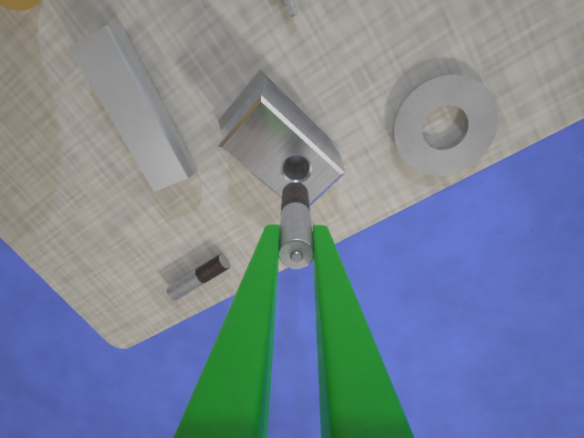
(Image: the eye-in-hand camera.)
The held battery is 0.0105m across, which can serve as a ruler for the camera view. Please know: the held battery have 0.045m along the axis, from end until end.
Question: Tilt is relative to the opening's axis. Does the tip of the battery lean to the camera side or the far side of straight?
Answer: It leans to the far side, by 2°.

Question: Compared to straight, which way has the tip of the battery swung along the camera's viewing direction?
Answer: Away from the camera
